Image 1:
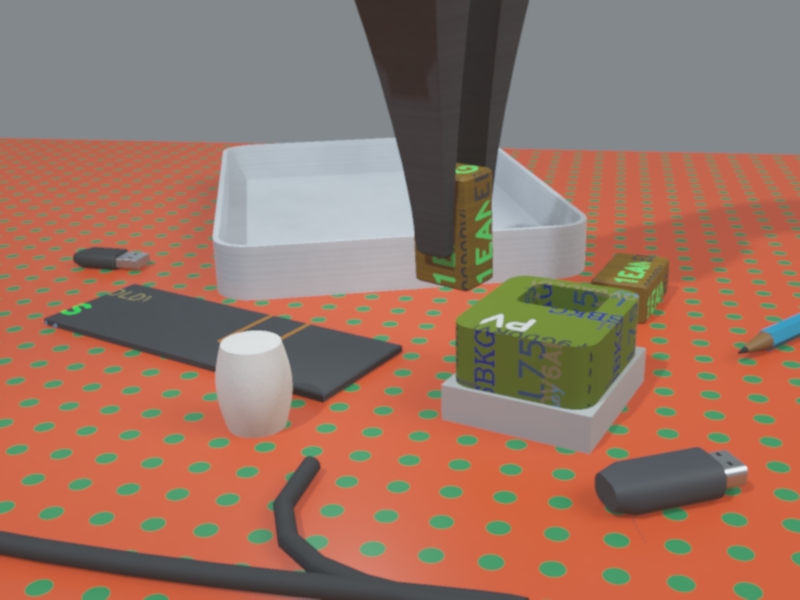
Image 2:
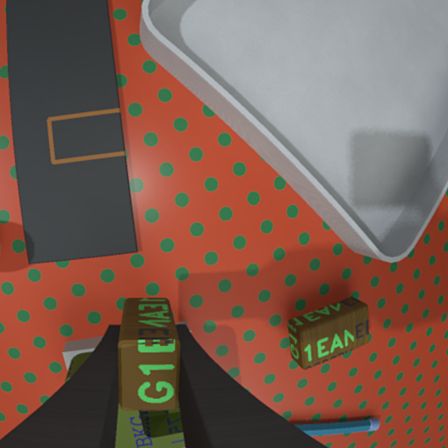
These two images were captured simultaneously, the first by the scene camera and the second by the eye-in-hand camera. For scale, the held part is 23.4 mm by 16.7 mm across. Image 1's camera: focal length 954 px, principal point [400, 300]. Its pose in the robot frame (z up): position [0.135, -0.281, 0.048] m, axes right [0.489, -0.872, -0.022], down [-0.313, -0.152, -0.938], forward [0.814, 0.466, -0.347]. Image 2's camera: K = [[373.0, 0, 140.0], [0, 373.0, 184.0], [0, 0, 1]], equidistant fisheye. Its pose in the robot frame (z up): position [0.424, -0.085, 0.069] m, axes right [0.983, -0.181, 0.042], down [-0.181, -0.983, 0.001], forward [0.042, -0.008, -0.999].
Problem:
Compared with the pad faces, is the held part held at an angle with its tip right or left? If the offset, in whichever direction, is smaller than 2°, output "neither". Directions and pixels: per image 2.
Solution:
neither

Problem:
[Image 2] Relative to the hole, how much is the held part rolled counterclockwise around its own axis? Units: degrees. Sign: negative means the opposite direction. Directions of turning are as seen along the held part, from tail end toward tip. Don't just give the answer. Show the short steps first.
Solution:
Across its tip, its midline runs from [126, 326] to [166, 326]
Matched to the hole, that would run from [127, 329] to [166, 322]
So it's rolled about 10° clockwise
Answer: -10

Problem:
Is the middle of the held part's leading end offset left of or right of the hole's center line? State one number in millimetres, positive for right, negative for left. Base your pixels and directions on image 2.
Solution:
-1.2

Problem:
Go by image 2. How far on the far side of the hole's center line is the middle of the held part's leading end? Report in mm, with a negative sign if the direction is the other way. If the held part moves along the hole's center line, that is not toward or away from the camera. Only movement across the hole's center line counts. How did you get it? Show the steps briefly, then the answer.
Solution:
Image 2: tip at [146, 326], hole at [164, 411]
Image 1: tip at [454, 279], hole at [563, 297]
Let g be the gap along the axis, d the offset away from image 2's camera, and s the offset to the right in image 2
s ≈ -1.2 mm
In image 2 it looks -32.8 mm out along the axis: 0.58 g + 0.82 d + 0.01 s = -32.8
In image 1 it looks 5.0 mm out along the axis: 0.94 g - 0.12 d + 0.32 s = 5.0
Solving: g = 0.6 mm, d = -40.4 mm
Answer: -40.4

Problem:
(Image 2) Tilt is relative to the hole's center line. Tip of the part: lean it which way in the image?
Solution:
Left

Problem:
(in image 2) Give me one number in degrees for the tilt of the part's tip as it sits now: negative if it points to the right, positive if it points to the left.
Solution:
-2°

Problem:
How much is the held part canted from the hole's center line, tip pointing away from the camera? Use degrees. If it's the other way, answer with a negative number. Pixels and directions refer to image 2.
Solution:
0

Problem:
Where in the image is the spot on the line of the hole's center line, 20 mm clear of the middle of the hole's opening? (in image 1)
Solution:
[565, 240]

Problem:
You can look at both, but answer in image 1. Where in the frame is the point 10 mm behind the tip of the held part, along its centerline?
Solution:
[453, 252]

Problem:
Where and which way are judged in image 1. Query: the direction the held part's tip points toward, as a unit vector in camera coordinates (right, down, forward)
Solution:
[0.05, 0.93, 0.38]

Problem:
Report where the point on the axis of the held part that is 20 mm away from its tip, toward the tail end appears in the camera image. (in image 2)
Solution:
[147, 348]

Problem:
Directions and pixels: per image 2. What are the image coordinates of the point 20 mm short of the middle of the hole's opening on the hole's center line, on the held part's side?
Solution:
[170, 440]

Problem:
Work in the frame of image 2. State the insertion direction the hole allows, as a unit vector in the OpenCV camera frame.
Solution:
[-0.04, 0.00, 1.00]

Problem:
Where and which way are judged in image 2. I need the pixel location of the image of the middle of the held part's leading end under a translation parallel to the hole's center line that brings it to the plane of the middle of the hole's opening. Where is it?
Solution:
[146, 326]

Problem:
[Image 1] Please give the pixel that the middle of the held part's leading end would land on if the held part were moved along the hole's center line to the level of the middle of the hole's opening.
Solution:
[454, 280]

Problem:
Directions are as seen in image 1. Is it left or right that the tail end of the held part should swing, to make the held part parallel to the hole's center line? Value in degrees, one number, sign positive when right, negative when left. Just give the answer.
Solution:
1

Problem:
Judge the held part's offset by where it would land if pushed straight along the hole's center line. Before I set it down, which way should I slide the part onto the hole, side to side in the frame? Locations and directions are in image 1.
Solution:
Right

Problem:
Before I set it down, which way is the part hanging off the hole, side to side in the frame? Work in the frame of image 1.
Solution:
Left
